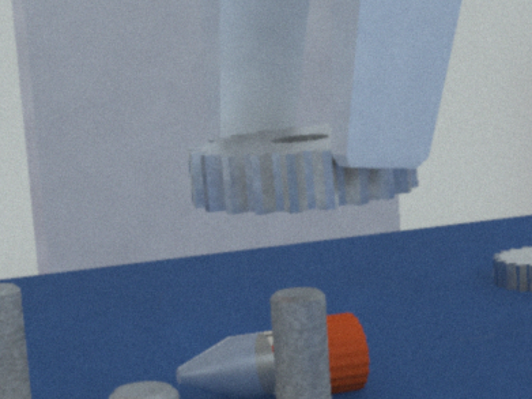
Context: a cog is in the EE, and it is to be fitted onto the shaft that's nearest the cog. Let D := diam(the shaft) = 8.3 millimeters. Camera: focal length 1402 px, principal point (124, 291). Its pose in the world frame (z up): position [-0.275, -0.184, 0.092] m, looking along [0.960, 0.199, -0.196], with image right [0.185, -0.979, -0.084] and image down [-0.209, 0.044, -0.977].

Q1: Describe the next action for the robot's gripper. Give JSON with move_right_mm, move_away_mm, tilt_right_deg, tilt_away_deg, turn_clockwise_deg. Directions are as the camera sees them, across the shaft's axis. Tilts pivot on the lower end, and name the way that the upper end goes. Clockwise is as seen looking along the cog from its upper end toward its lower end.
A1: {"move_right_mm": -1.9, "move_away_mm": 1.7, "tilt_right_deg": 1, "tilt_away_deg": 1, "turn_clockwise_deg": 0}
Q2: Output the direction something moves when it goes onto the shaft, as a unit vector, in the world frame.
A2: [0.00, 0.00, -1.00]
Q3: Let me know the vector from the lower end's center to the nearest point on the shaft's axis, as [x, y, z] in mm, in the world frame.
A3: [1.5, 2.0, 0.0]
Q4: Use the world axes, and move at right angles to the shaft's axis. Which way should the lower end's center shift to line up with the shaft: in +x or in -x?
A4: +x
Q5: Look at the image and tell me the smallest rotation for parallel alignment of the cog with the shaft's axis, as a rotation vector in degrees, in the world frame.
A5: [1, 1, 0]
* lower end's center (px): (304, 193)
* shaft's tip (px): (297, 291)
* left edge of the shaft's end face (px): (275, 293)
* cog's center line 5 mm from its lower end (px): (301, 159)
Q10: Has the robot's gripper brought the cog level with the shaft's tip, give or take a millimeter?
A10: no
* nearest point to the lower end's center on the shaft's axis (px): (291, 192)
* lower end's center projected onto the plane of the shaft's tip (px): (310, 293)
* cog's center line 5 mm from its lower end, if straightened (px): (302, 159)
